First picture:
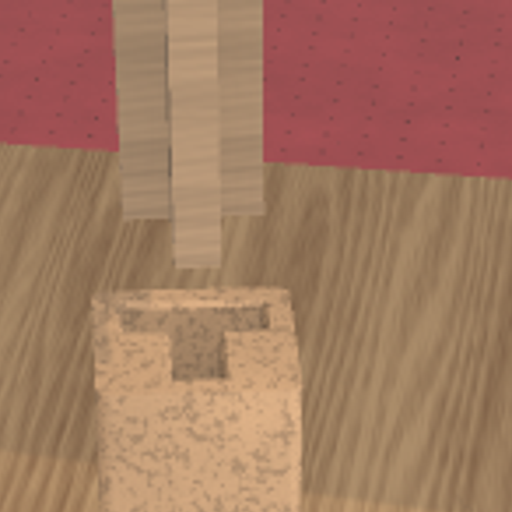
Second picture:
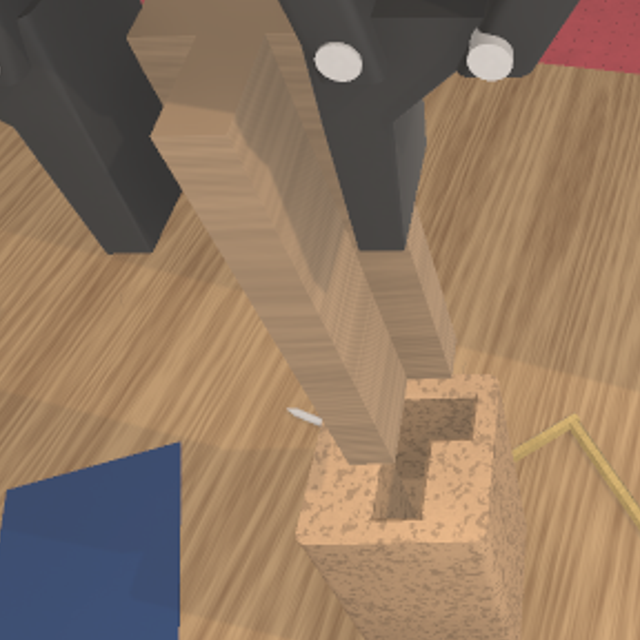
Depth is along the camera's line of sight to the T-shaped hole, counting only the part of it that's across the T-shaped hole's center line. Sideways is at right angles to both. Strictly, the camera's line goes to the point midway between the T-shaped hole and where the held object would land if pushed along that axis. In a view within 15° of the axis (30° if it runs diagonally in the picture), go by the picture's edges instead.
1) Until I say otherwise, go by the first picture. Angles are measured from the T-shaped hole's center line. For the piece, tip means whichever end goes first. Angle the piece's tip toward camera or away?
toward
